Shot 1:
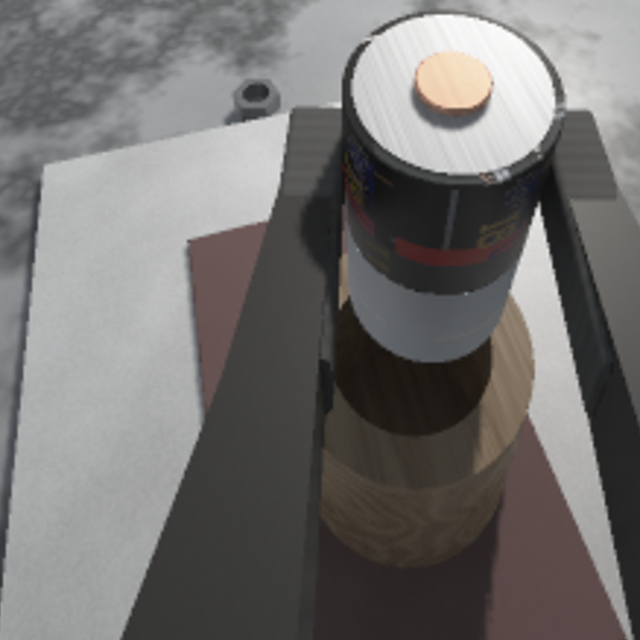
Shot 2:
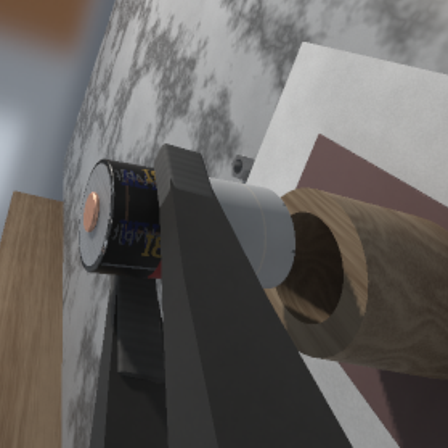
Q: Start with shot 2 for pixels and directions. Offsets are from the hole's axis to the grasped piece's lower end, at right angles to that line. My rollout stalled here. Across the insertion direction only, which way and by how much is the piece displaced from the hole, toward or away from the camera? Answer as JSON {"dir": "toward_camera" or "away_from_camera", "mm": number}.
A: {"dir": "away_from_camera", "mm": 1.4}
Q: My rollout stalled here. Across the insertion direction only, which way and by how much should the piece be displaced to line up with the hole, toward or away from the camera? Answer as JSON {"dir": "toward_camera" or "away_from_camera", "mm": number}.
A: {"dir": "toward_camera", "mm": 1.4}
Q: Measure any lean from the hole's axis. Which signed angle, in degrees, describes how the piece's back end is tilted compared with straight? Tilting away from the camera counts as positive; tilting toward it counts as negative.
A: -4°
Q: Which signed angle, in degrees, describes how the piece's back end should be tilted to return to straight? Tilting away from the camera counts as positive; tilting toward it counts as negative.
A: +4°
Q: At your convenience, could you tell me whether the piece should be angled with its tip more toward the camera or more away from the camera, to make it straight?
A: Toward
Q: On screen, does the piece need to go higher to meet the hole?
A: No
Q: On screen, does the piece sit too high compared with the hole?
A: Yes
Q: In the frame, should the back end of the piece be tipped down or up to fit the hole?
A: up
